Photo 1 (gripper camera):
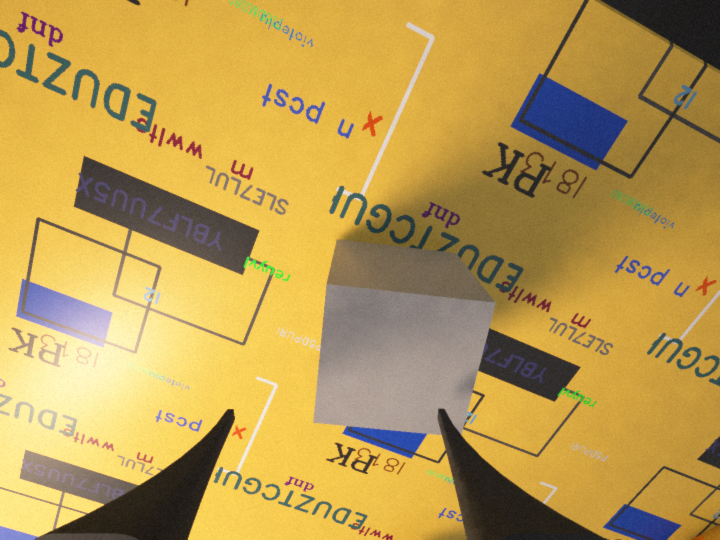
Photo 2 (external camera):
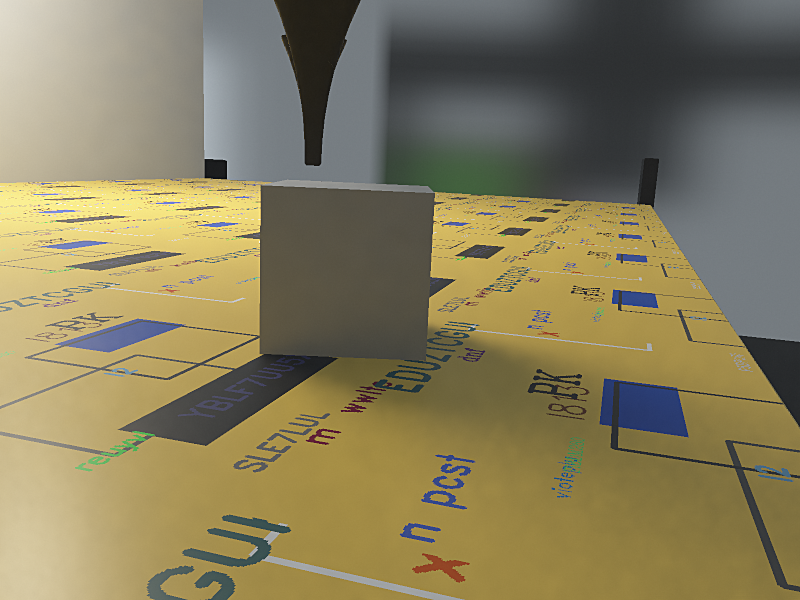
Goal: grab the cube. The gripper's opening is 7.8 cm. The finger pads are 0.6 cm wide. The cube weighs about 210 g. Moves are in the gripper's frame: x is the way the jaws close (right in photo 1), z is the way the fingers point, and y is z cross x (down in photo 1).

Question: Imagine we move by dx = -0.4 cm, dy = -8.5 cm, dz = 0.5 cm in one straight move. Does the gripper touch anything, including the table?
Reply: No.

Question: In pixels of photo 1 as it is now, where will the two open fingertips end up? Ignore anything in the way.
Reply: (197, 187) and (439, 186)

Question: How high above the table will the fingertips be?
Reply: 6.4 cm

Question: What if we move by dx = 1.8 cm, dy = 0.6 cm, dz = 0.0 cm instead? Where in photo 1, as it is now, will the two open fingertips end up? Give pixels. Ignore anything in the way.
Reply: (282, 425) and (483, 425)

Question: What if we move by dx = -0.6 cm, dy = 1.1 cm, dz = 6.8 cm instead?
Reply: (263, 346) and (402, 346)

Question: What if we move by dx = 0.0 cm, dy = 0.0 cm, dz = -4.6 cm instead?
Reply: (181, 531) and (470, 531)

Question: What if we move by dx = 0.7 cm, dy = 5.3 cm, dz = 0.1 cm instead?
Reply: (265, 511) and (445, 511)
